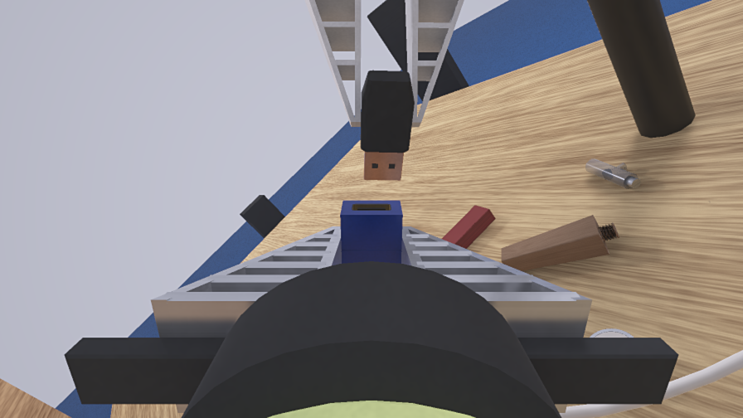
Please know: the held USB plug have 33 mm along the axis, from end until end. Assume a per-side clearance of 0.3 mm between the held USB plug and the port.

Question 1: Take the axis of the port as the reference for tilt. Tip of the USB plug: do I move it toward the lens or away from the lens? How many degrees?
Toward the lens, 19°
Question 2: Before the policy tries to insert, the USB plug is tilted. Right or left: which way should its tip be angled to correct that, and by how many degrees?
Right, 2 degrees
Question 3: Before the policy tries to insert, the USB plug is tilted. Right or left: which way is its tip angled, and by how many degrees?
Left, 2 degrees
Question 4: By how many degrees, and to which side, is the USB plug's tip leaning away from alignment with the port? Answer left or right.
2 degrees, left
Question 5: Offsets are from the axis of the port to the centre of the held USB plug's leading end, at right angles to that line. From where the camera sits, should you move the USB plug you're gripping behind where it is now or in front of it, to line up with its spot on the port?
Behind
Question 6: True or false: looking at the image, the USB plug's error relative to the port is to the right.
True
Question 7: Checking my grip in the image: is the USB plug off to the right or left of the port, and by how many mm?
Right, 3.5 mm
